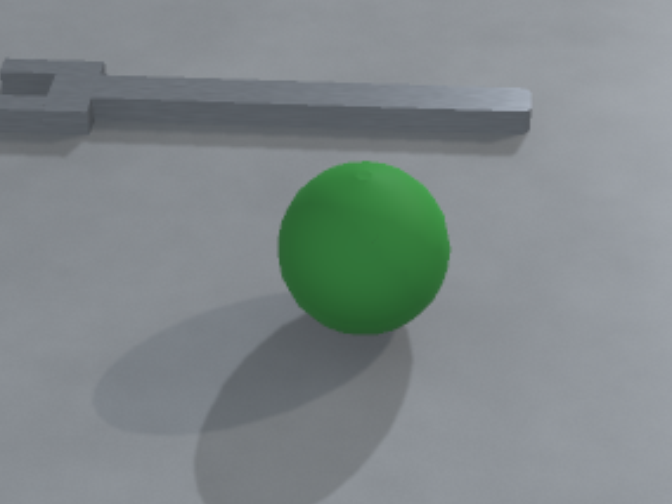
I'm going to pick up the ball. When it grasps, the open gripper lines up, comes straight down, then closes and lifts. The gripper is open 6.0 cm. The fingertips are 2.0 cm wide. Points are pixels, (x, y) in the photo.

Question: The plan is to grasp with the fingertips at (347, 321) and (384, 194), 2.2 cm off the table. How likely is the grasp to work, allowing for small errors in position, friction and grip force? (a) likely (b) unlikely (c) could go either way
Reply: a
